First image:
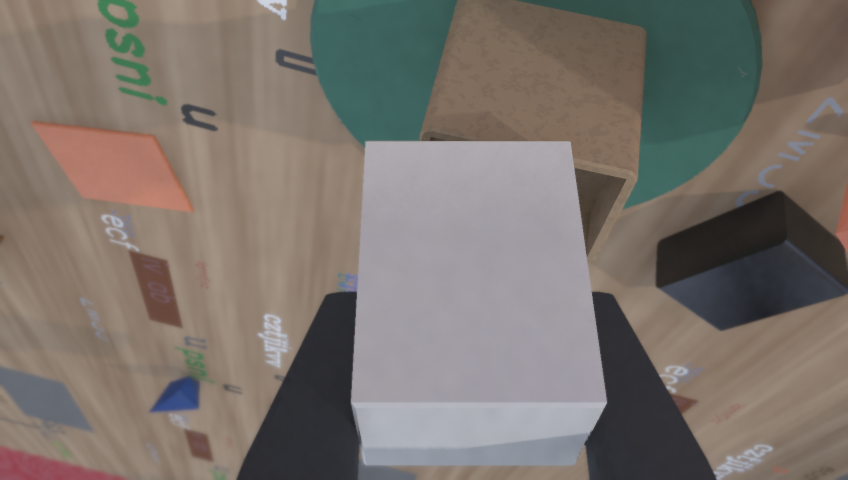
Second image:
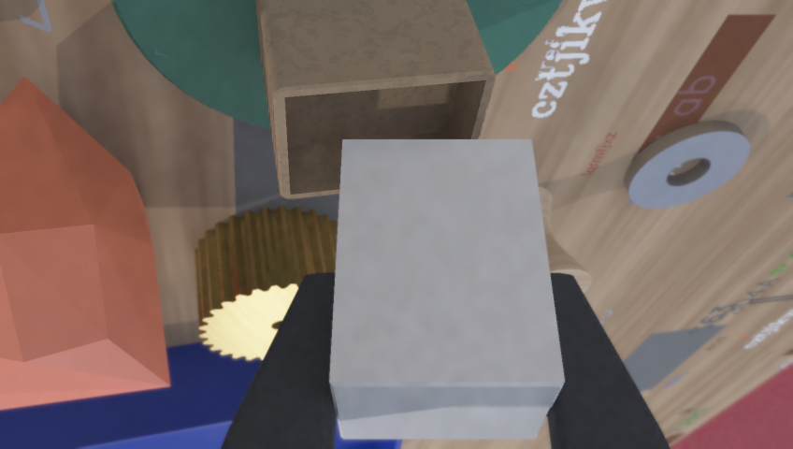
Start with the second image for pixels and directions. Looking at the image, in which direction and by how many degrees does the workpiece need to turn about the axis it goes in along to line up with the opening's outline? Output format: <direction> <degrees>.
clockwise 5

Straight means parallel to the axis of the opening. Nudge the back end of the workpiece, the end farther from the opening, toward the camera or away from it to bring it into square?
Away from it

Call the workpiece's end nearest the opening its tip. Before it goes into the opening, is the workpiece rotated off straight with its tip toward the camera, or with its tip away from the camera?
It's rotated with its tip away from the camera.

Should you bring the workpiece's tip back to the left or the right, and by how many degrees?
The left, 11°

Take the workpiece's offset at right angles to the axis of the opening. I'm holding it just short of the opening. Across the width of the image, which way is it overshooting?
To the right.

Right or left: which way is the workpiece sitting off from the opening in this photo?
right

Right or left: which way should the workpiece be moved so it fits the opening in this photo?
left

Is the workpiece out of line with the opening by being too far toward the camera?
No
